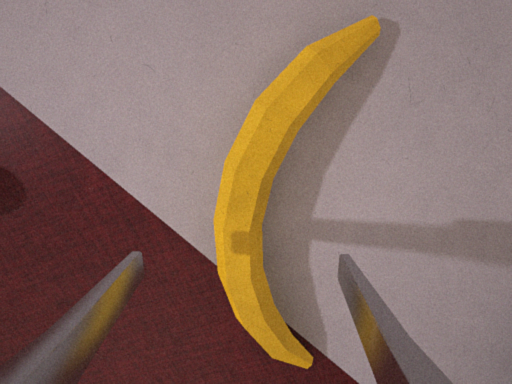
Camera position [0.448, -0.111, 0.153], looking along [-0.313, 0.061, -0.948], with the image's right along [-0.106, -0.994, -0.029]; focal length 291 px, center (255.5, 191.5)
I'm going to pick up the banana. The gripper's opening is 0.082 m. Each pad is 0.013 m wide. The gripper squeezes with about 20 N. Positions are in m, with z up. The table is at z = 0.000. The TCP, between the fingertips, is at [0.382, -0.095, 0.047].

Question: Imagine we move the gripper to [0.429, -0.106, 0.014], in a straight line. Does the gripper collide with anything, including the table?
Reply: No.

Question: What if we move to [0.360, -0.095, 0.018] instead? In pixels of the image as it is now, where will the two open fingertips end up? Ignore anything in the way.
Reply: [174, 269] and [326, 271]

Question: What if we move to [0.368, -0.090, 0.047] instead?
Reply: [141, 292] and [329, 295]

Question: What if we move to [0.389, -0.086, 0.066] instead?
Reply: [95, 276] and [326, 279]

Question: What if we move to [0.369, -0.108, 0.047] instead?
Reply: [180, 287] and [370, 290]
